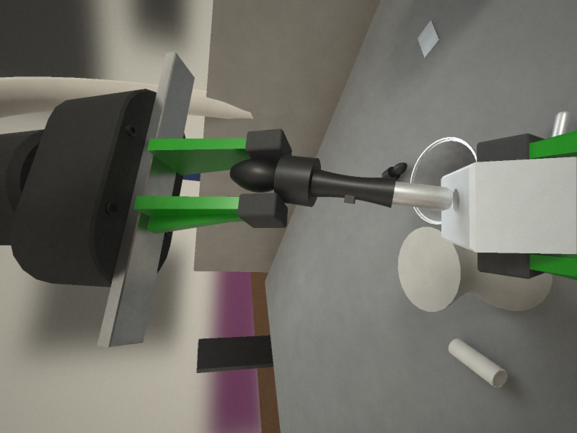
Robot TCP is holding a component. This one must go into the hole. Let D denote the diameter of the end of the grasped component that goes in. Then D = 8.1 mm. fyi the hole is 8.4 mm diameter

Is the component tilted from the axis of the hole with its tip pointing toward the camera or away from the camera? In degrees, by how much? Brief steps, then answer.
If it were straight, the component would be seen about 76° from end-on
It's seen about 80° from end-on
Its tail end leans 80 - 76 = 4° away from the camera, so its tip points toward the camera
Answer: Toward, 4°
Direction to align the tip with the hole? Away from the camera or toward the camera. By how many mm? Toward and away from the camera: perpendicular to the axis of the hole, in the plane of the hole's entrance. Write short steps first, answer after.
Tip at (450, 199), hole at (455, 201)
Gap along the axis ≈ 2.5 mm
Pushed straight in, it lands at (458, 199)
Its miss has a component of 3.1 px toward the camera
Scale that way ≈ 0.87 px/mm
Offset = 3.1 / 0.87 = 3.6 mm
Answer: Away, 3.6 mm
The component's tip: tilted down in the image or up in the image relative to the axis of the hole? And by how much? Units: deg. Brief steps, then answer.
Tip at (450, 199)
50 mm back along its center line: (307, 181)
If it were straight, that would be at (304, 203)
The difference has a component of 21.8 px up in the image
At about 2.62 px/mm, that's 21.8 / 2.62 = 8.3 mm
Its tail end leans asin(8.3 / 50) = 10° that way, so its tip points down in the image
Answer: Down, 10°
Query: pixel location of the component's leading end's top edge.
(452, 190)
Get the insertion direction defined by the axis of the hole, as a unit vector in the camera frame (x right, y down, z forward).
[0.97, -0.01, -0.26]
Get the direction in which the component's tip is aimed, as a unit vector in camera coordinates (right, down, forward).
[0.94, 0.16, -0.30]
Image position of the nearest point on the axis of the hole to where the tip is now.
(447, 201)
